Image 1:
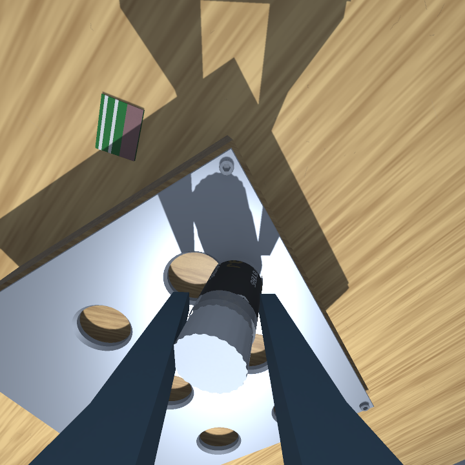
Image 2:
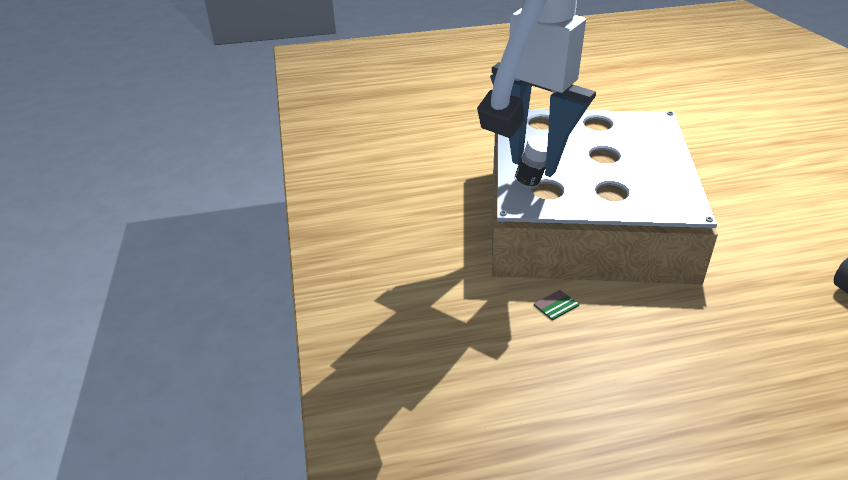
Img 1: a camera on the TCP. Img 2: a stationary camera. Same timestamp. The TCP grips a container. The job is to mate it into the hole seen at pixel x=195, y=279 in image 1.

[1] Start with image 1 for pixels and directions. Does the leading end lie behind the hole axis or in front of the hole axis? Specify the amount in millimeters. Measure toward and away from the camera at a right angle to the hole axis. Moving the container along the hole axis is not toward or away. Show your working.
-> Image 1: leading end at (238, 277), hole at (195, 279)
Image 2: leading end at (526, 180), hole at (547, 189)
Let g be the gap along the axis, d the offset away from image 1's camera, and s the offset to the right in image 1
s ≈ 20.5 mm
In image 1 it looks -5.1 mm out along the axis: 0.56 g + 0.82 d - 0.14 s = -5.1
In image 2 it looks 5.7 mm out along the axis: 0.8 g + 0.52 d + 0.3 s = 5.7
Solving: g = 2.2 mm, d = -4.2 mm
Final answer: in front, 4.2 mm
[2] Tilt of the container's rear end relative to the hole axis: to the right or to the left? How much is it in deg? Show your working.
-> Leading end at (238, 277)
30 mm back along its center line: (222, 323)
If it were straight, that would be at (241, 325)
The difference has a component of 19.1 px to the left
At about 2.86 px/mm, that's 19.1 / 2.86 = 6.7 mm
Its rear end leans asin(6.7 / 30) = 13° that way, so its leading end points to the right
Final answer: left, 13 degrees
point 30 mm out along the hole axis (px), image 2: (550, 162)
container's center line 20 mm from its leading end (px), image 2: (532, 165)
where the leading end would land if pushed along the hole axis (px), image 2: (526, 182)
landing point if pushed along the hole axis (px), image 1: (238, 275)
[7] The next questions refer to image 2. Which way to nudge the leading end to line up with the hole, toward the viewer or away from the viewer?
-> toward
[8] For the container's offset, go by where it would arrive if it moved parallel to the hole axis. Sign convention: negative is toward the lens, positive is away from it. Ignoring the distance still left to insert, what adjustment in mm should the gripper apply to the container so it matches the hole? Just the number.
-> -6.7
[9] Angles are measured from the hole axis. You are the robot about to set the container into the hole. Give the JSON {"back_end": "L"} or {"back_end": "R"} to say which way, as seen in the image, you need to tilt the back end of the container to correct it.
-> {"back_end": "L"}
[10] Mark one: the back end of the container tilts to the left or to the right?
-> right
